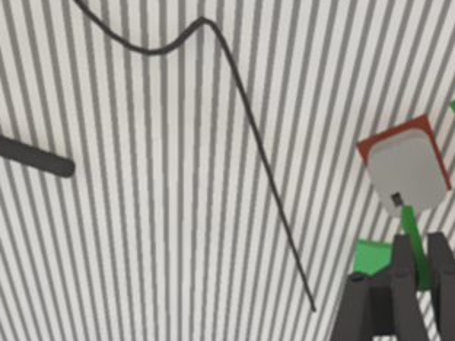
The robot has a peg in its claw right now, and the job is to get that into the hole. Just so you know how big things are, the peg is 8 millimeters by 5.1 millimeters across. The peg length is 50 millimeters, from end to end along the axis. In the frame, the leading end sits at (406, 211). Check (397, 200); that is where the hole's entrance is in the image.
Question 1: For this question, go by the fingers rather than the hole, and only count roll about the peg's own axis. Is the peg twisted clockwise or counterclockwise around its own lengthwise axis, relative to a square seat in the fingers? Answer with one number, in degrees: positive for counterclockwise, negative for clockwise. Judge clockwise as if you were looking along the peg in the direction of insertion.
-9

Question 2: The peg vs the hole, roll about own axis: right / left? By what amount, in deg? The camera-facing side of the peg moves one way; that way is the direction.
right, 27°

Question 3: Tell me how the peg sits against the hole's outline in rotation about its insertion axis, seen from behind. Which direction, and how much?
Clockwise, 27 degrees

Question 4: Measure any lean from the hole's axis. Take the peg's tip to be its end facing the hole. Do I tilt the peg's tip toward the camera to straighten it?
No.

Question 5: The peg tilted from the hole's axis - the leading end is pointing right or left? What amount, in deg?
left, 5°

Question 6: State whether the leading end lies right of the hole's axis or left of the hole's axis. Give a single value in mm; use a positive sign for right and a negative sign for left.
4.1

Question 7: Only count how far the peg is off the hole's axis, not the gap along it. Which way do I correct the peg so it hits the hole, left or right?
left
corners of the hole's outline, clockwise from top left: (390, 195), (399, 191), (404, 204), (395, 207)
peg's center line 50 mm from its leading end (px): (424, 284)
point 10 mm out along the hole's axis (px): (397, 208)
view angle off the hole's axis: 25°
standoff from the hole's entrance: 17.2 mm
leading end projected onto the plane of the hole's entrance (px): (404, 197)
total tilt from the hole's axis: 11°
